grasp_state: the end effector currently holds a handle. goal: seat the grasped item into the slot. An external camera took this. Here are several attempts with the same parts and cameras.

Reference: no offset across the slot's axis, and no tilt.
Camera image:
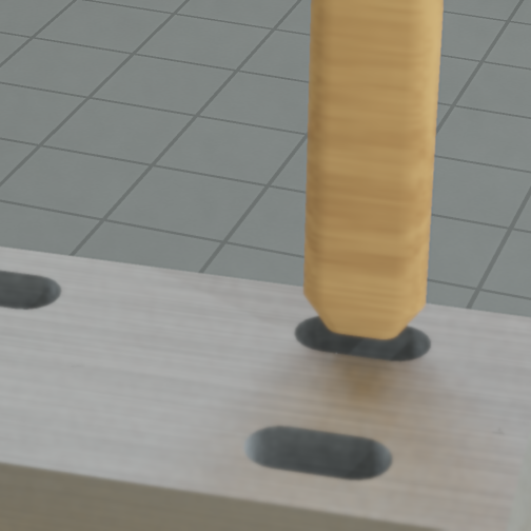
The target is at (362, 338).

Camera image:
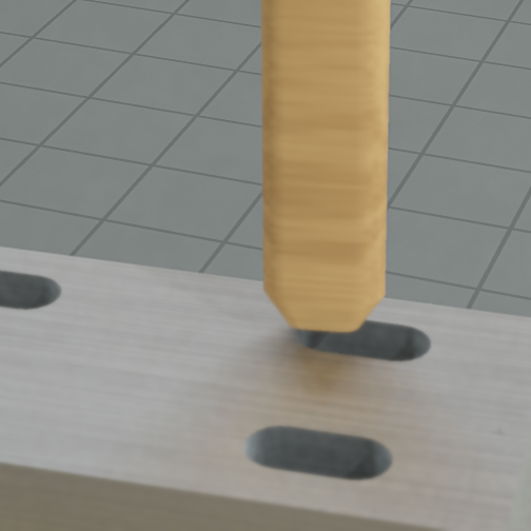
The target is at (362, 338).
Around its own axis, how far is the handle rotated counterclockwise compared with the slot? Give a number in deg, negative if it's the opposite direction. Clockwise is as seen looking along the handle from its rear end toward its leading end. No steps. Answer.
3.0
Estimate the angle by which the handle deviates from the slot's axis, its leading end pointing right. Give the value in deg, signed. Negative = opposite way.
1.5
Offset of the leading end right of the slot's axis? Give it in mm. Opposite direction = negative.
-4.4

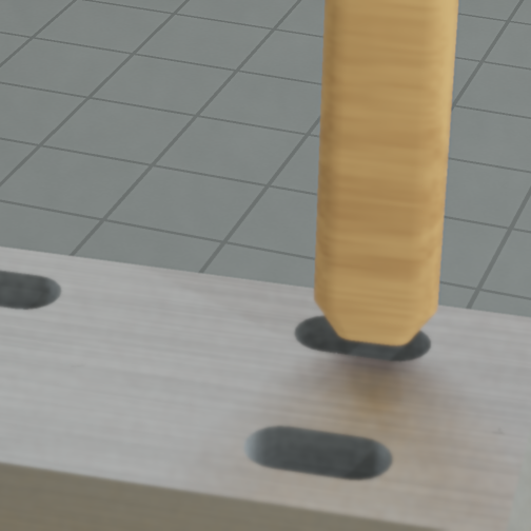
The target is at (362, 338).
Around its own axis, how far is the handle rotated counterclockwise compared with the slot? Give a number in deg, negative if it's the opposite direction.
1.5
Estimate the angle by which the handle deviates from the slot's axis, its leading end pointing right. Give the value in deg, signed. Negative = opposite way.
-0.3
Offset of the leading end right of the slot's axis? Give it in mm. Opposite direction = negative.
1.2

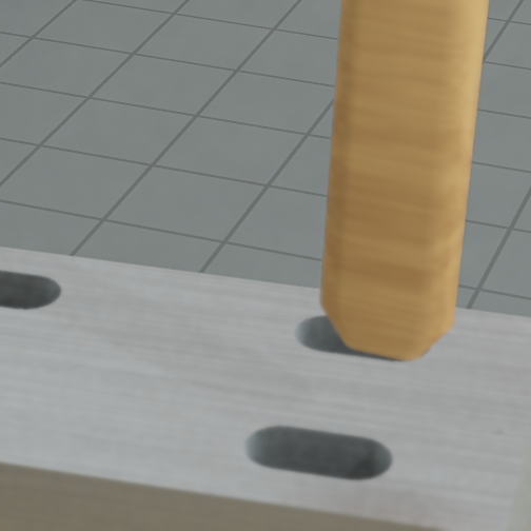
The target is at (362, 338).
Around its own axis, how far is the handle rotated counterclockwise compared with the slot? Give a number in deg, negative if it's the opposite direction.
-5.9
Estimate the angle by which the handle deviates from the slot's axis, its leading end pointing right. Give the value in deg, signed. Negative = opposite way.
-2.0
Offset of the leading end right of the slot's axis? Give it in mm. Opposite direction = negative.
2.2

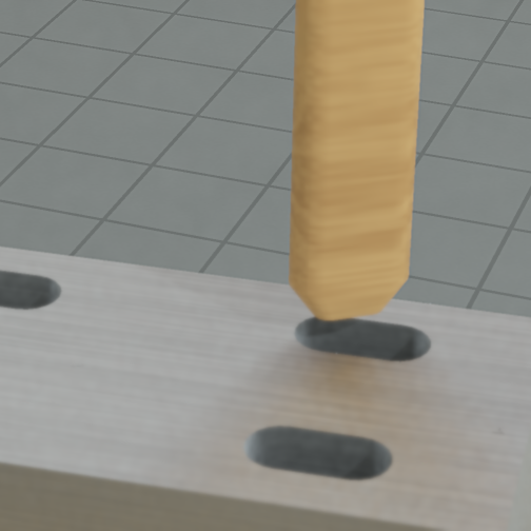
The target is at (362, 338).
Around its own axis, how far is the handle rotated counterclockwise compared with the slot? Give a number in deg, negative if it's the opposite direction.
29.7
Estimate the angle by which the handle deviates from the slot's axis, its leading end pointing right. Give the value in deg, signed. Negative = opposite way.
-0.1
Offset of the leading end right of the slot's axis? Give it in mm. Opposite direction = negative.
-1.8

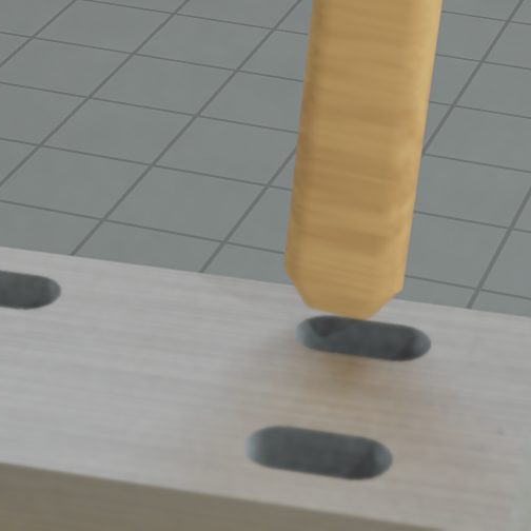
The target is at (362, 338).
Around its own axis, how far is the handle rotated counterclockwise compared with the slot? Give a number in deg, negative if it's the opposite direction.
-3.5
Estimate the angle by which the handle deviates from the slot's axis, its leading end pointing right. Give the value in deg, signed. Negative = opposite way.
-4.4
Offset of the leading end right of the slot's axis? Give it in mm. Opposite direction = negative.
-2.7

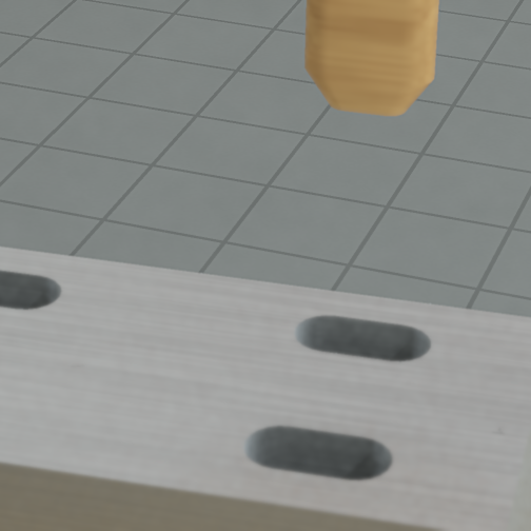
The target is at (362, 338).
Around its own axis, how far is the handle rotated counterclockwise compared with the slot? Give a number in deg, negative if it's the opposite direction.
0.0
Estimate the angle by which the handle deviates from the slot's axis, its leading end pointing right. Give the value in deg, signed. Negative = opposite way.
-0.1
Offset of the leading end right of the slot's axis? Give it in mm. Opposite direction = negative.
-0.5

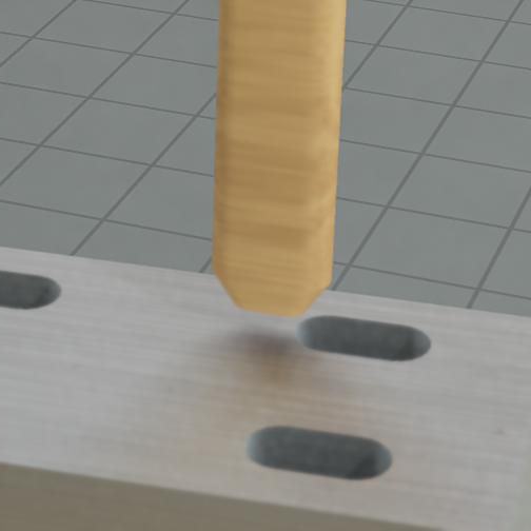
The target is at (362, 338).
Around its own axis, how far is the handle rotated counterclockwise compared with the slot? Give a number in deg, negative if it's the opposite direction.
-4.3
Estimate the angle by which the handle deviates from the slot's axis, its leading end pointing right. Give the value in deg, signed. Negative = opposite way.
-1.1
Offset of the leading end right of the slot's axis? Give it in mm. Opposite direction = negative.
-10.4
